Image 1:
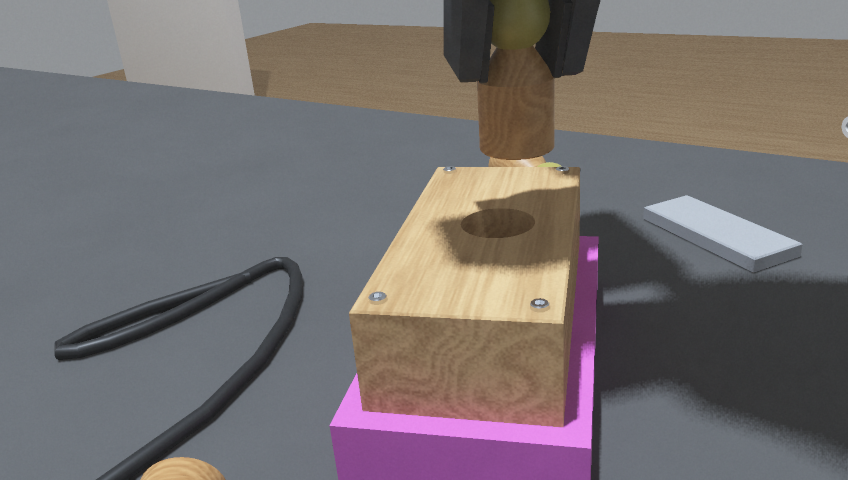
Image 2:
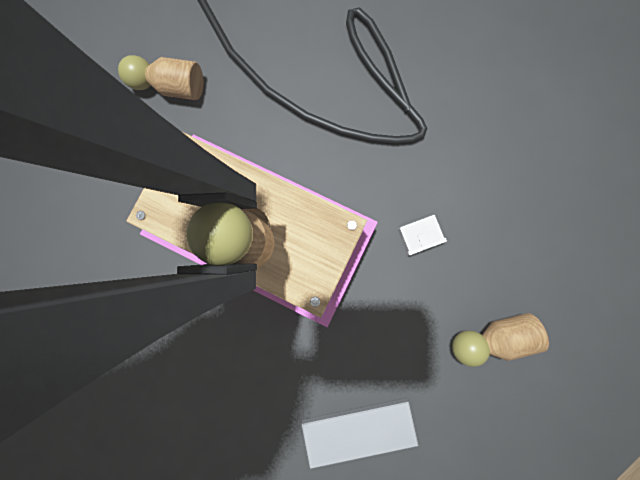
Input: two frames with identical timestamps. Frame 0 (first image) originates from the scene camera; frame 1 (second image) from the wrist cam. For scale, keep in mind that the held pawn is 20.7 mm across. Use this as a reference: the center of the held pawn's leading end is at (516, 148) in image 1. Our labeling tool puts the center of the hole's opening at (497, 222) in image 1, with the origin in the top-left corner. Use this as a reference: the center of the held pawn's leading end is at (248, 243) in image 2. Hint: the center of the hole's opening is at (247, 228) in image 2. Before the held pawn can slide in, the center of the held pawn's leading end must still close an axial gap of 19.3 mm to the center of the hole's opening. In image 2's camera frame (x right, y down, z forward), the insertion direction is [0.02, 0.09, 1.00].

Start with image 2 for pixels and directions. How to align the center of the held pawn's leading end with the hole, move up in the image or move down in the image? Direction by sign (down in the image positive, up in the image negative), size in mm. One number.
-8.0
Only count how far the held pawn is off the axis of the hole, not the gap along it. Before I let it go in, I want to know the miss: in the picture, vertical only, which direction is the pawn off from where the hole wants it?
Down
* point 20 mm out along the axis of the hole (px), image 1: (495, 155)
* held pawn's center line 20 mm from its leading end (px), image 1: (515, 77)
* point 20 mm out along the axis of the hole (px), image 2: (235, 222)
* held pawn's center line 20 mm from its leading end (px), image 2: (235, 238)
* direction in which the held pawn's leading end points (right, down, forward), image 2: [0.02, 0.09, 1.00]
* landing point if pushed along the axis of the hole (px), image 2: (257, 246)
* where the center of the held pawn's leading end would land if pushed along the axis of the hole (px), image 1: (518, 211)
